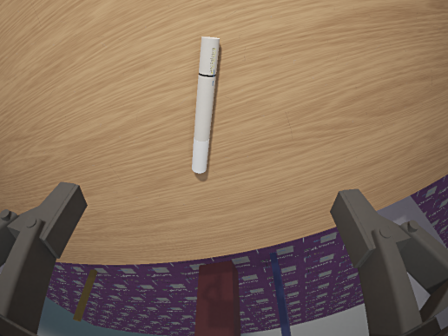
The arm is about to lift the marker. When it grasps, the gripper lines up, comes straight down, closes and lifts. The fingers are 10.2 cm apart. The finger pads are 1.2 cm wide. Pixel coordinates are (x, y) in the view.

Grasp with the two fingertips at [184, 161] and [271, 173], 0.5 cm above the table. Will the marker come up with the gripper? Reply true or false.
true
